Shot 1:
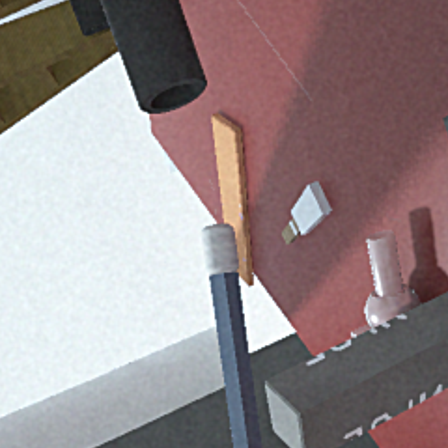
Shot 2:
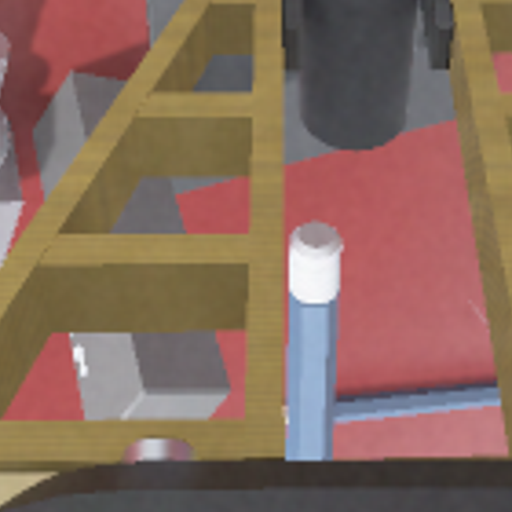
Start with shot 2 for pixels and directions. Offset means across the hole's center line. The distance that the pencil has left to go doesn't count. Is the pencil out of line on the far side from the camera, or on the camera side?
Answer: On the camera side, 0.6 mm.

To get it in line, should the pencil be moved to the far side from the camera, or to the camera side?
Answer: To the far side from the camera, 0.6 mm.

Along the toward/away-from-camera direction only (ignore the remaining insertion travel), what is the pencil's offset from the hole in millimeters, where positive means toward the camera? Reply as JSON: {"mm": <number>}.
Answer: {"mm": 0.6}

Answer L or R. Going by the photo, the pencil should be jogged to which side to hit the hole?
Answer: R

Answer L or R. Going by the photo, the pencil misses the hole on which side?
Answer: L

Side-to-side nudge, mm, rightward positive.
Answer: 4.4 mm

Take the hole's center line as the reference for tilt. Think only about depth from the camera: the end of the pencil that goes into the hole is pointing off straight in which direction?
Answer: Away from the camera

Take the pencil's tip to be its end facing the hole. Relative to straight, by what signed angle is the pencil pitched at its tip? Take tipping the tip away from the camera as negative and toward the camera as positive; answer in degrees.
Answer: -12°
